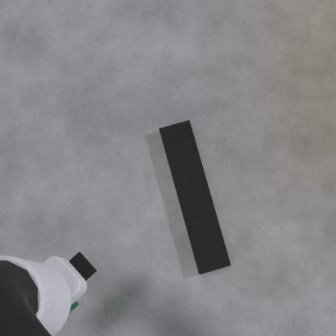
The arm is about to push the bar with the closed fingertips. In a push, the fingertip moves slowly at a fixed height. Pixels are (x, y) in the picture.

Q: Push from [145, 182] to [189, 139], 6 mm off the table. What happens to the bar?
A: It slides, and turns clockwise by about 20° (seen from above).
